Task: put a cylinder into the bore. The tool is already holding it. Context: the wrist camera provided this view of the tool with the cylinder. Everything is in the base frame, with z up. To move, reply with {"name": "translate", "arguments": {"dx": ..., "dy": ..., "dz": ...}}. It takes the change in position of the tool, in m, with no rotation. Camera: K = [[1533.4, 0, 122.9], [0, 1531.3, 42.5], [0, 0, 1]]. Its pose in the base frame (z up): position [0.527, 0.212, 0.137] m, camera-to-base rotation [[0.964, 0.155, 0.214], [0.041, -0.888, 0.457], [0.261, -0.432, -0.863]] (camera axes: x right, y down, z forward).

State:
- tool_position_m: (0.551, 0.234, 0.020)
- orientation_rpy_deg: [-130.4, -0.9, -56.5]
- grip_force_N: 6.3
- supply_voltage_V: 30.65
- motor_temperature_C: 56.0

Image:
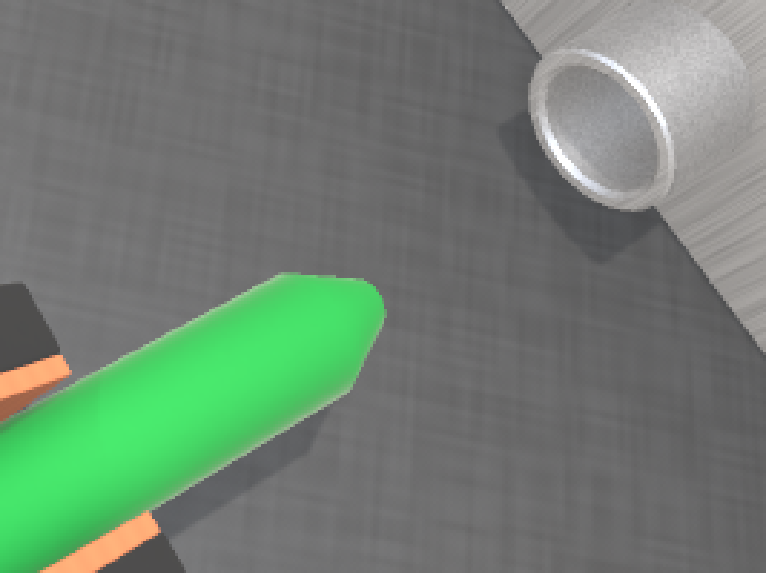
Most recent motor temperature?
56.0 C

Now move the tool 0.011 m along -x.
{"name": "translate", "arguments": {"dx": -0.011, "dy": 0.000, "dz": 0.000}}
